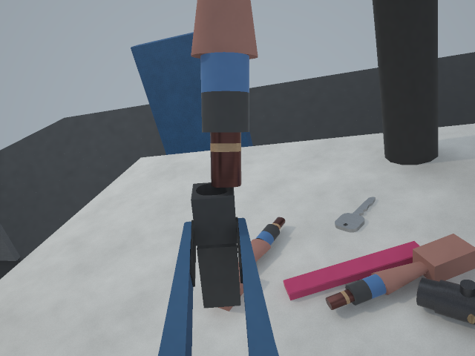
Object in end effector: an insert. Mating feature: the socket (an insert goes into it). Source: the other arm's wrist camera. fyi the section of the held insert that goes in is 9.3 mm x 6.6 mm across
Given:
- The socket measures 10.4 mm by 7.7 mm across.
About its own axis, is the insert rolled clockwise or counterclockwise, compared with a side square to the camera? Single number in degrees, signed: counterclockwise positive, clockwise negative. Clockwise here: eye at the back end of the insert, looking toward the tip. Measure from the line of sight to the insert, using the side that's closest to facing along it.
8

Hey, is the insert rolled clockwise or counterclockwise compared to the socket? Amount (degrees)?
8 degrees counterclockwise

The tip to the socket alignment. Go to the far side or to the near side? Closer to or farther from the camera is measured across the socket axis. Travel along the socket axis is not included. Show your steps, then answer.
Tip at (226, 185), socket at (212, 189)
Gap along the axis ≈ 1.7 mm
Pushed straight in, it lands at (226, 190)
Its miss has a component of 2.7 px to the near side
Scale that way ≈ 1.52 px/mm
Offset = 2.7 / 1.52 = 1.8 mm
Answer: far side

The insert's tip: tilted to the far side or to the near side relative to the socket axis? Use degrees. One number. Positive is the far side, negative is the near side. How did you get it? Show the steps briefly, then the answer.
If it were straight, the insert would be seen about 63° from end-on
It's seen about 81° from end-on
Its back end leans 81 - 63 = 18° to the far side, so its tip points to the near side
Answer: -18

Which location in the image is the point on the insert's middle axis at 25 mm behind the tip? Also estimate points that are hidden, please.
(225, 101)

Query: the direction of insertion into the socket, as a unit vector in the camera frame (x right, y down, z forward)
[0.05, 0.90, 0.44]

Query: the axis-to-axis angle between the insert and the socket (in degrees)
18
